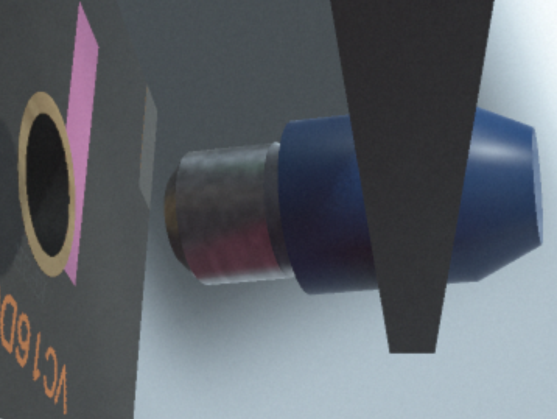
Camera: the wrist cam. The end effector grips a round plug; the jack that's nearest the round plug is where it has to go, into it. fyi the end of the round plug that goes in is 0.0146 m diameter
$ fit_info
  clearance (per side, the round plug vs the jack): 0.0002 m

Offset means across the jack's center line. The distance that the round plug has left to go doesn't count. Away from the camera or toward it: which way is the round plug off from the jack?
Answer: away

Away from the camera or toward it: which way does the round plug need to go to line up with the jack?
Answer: toward

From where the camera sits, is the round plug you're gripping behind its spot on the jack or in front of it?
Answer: Behind

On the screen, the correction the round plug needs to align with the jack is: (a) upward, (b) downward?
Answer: (a) upward

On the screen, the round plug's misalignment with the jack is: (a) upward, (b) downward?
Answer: (b) downward

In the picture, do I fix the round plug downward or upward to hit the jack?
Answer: Fix it upward in the picture.

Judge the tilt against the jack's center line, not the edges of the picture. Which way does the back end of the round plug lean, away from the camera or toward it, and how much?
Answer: Toward the camera, 10 degrees.

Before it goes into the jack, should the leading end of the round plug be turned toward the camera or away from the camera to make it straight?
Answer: toward

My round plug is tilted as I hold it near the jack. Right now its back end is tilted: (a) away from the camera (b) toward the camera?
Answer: b

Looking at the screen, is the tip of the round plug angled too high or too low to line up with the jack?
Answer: Too low

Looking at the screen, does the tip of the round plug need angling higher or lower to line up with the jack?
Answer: Higher

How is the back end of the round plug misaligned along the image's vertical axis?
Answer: Tilted up
